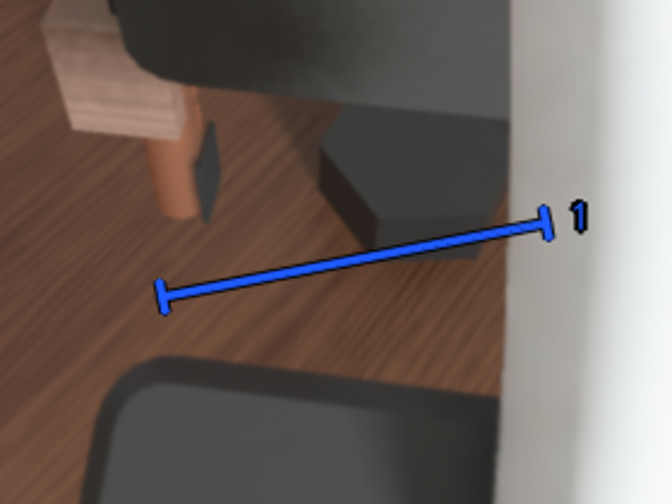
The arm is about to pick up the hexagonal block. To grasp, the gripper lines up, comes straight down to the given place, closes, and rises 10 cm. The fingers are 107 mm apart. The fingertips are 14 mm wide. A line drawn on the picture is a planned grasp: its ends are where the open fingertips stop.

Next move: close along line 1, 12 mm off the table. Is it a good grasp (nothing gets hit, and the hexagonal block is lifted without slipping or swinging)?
No
